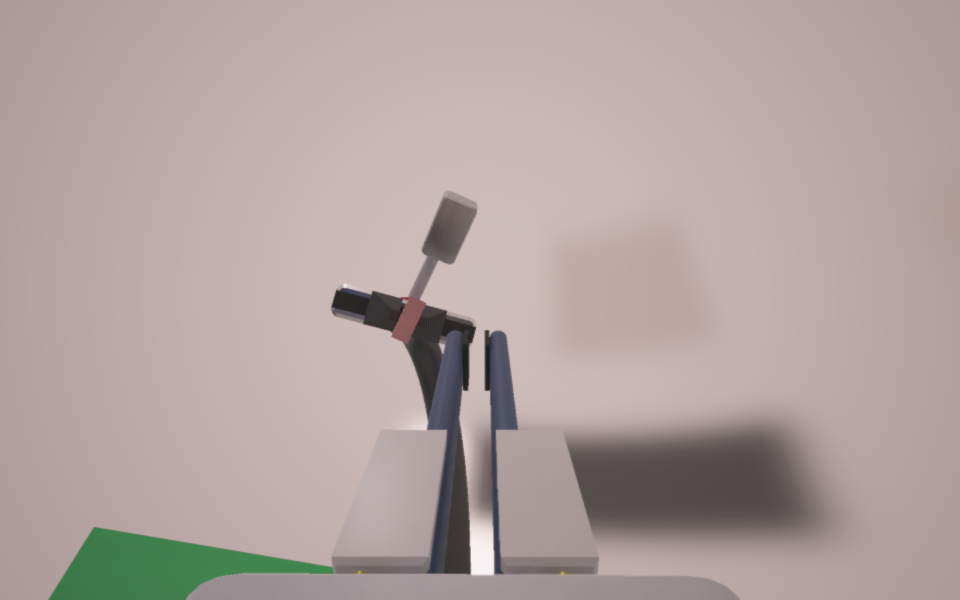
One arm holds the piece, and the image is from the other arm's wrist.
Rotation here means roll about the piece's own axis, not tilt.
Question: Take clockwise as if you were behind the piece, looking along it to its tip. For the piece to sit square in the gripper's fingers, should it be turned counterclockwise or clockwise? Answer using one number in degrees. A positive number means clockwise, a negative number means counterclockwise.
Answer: +9.6

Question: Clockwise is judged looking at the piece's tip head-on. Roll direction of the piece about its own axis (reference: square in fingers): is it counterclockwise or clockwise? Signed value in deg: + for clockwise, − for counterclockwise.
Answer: +9.6
